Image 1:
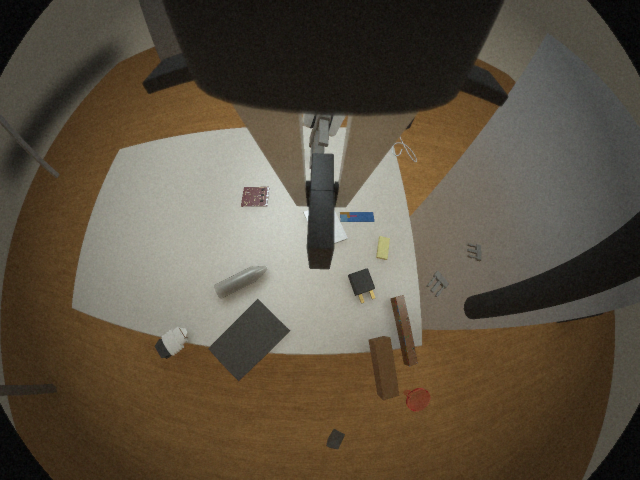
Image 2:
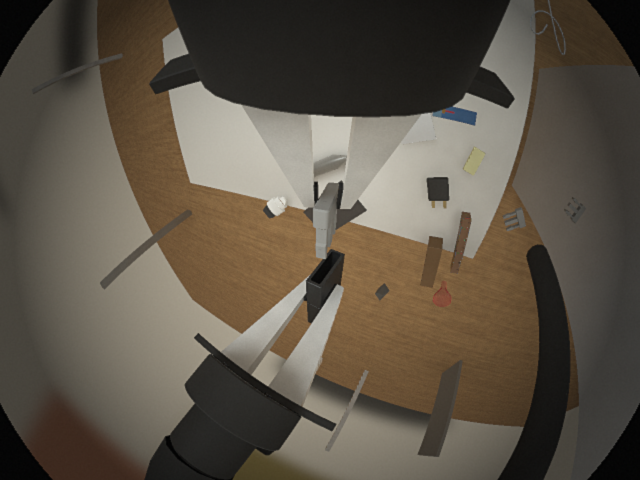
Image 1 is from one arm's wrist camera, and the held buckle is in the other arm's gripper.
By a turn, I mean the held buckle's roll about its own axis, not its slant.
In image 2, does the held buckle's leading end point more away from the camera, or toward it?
away

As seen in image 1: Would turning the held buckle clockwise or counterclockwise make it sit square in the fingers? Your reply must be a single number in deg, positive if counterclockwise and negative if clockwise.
-12.9

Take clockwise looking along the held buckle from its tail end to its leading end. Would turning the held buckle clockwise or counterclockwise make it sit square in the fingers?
counterclockwise
